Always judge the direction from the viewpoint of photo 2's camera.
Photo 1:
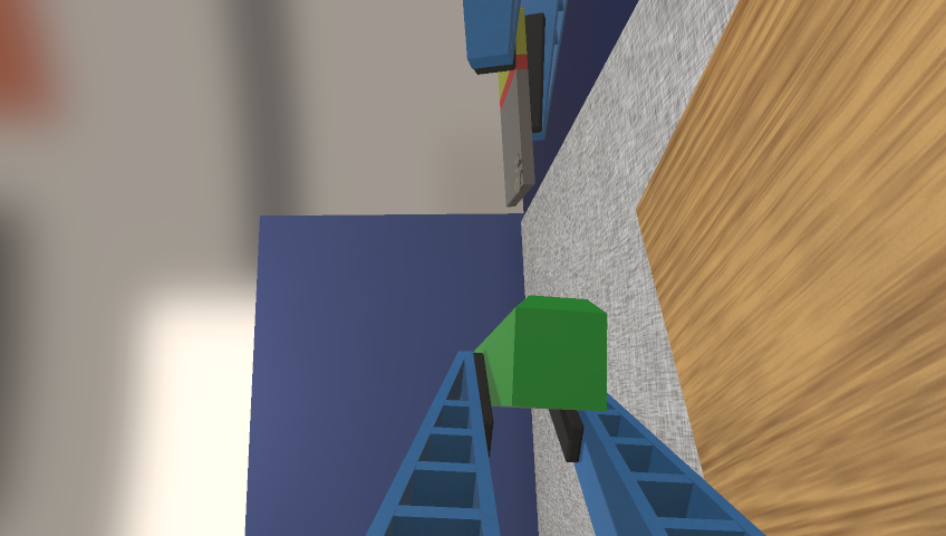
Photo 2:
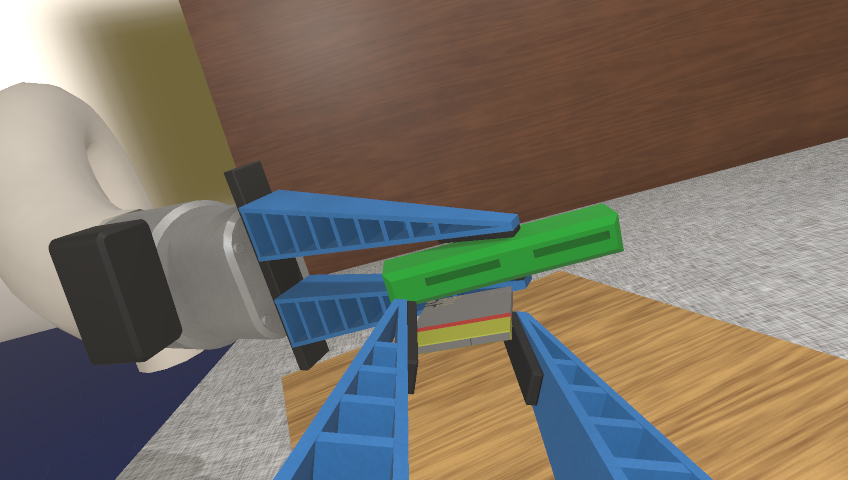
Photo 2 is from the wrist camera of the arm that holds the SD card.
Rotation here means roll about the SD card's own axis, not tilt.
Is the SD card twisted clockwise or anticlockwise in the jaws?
anticlockwise

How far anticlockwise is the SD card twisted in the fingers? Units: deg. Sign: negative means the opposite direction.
21
